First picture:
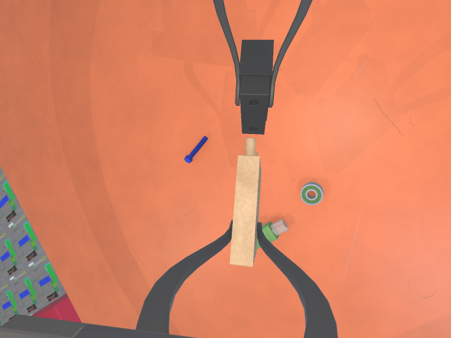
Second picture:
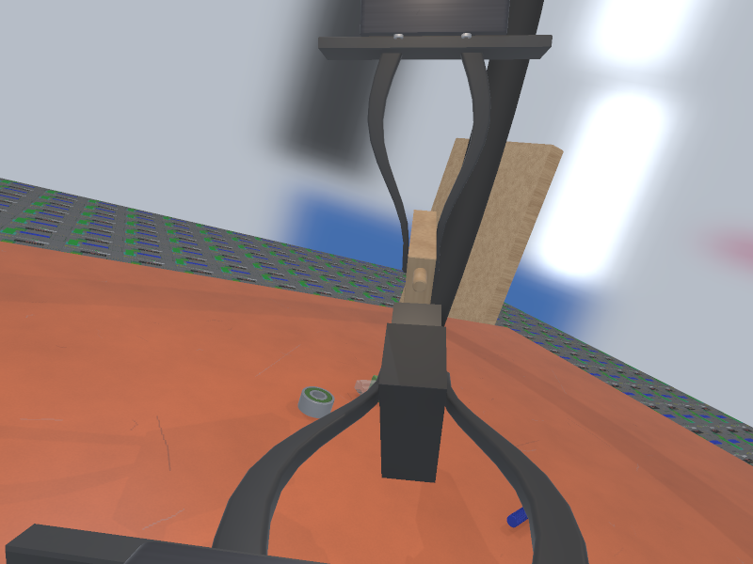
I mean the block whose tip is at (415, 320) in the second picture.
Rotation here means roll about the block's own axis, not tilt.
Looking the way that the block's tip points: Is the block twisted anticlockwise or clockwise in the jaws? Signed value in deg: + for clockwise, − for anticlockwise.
-3

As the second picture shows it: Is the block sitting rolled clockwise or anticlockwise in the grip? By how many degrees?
Clockwise, 3 deg

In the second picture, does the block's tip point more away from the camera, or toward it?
Toward

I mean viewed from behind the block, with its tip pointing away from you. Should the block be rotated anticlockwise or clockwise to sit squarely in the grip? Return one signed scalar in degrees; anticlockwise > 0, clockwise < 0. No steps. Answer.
-3
